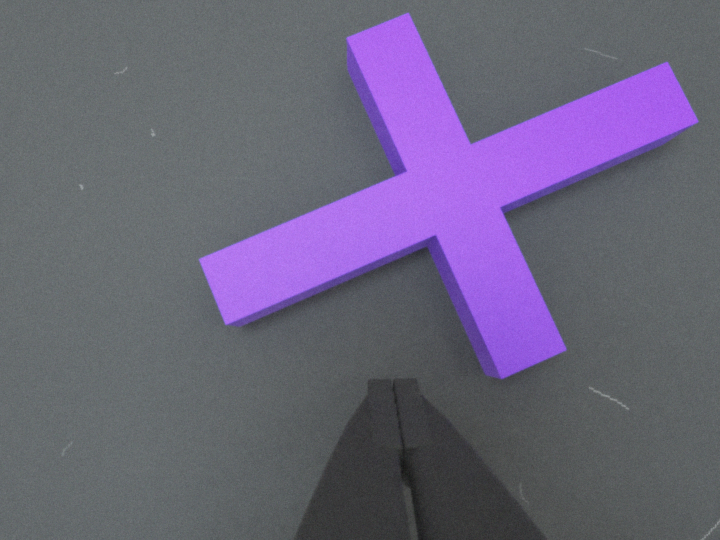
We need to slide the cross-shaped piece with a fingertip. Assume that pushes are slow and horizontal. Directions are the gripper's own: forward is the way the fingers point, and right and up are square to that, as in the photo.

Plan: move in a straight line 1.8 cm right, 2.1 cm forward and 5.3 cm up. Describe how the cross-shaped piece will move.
It slides along with almost no turn.

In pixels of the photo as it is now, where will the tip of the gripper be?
(450, 183)

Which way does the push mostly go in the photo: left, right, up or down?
up

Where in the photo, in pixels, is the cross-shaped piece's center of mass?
(447, 197)

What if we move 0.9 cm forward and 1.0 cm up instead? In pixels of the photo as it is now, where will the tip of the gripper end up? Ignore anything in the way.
(390, 347)

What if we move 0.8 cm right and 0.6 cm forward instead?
(419, 385)

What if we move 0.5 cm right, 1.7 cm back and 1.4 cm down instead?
(417, 479)
